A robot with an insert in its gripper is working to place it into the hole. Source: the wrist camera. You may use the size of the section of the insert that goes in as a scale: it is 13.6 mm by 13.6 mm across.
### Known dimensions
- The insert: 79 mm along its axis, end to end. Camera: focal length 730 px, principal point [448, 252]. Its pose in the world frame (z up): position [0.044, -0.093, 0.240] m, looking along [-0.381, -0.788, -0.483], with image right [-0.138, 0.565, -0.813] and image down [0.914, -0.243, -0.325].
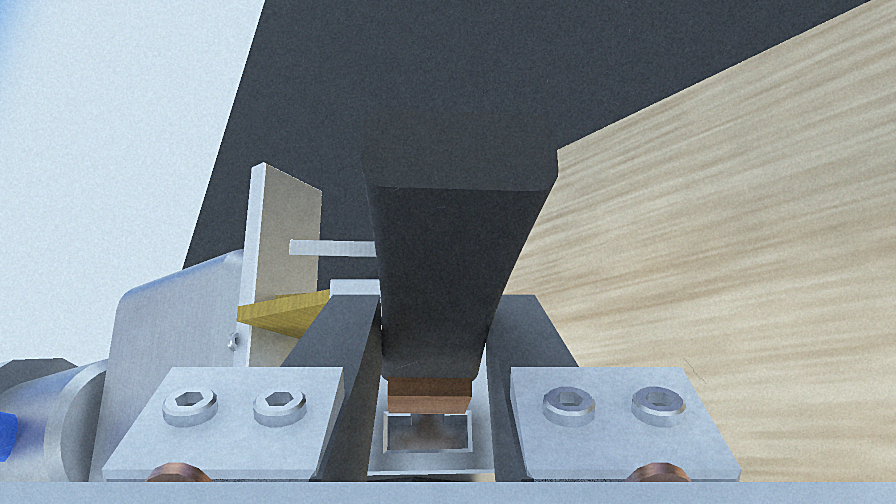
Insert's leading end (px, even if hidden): [426, 377]
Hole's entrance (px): [427, 407]
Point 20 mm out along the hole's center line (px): [427, 386]
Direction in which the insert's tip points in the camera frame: [-0.06, 0.40, 0.91]
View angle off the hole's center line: 10.4°

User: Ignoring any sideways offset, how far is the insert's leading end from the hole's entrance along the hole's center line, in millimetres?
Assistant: Hard to tell from nearly end-on: roughly 5 to 20 mm. A look from the side would help.
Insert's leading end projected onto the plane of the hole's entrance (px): [426, 389]
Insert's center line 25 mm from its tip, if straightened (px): [427, 340]

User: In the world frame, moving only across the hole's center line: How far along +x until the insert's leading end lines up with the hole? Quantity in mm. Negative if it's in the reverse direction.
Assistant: 3.6

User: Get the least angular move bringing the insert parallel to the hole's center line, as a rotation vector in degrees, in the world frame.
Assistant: [2, 1, -1]

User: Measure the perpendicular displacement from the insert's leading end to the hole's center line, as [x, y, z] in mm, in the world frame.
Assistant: [3.6, 0.4, -0.5]

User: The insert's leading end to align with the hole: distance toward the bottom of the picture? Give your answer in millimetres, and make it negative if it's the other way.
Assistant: 3.6

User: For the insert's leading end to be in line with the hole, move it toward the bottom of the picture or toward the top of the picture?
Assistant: Down

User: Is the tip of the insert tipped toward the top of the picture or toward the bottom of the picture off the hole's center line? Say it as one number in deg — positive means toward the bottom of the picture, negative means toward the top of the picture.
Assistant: 1.3

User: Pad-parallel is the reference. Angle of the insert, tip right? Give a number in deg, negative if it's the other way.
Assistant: -3.6
